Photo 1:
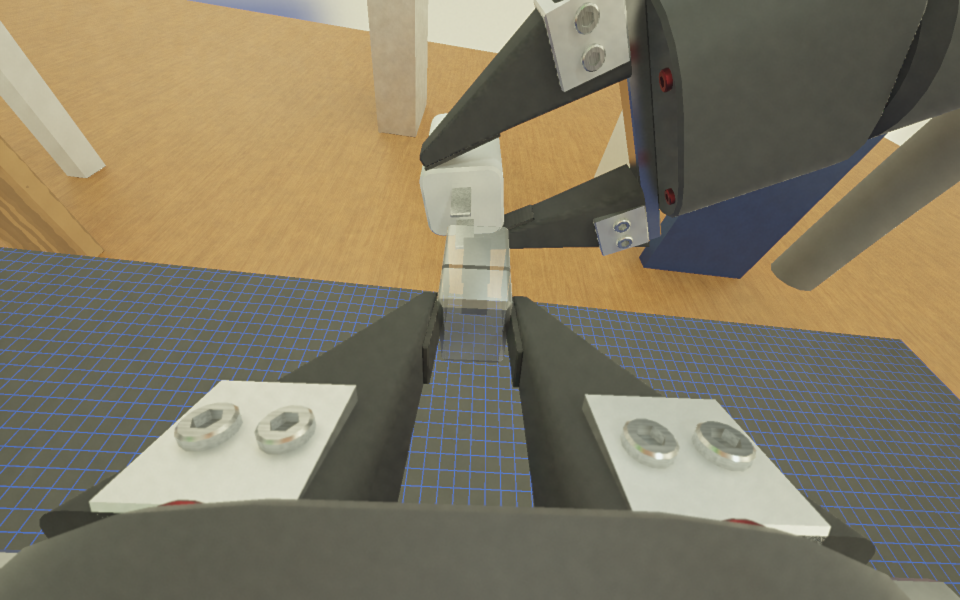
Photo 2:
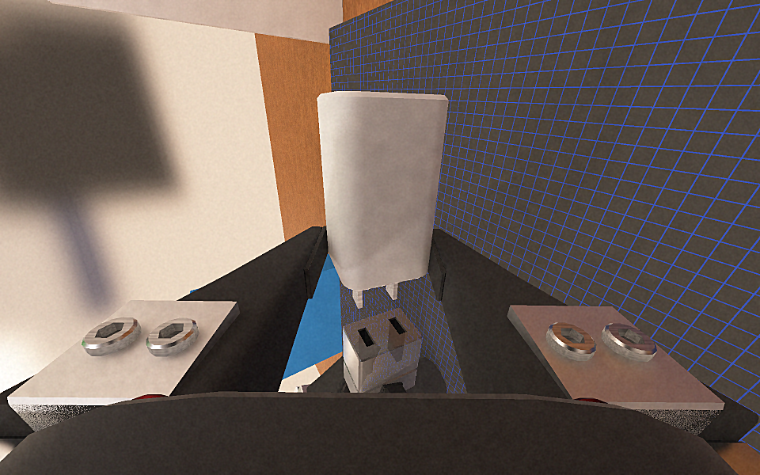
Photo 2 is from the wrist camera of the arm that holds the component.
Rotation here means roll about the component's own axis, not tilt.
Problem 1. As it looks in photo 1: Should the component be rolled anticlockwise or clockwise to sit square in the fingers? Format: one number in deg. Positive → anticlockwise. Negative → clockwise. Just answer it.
21
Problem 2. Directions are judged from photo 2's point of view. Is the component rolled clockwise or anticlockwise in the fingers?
anticlockwise
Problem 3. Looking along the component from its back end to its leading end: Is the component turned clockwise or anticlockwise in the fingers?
anticlockwise
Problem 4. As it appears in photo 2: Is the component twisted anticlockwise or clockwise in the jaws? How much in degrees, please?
anticlockwise, 21°
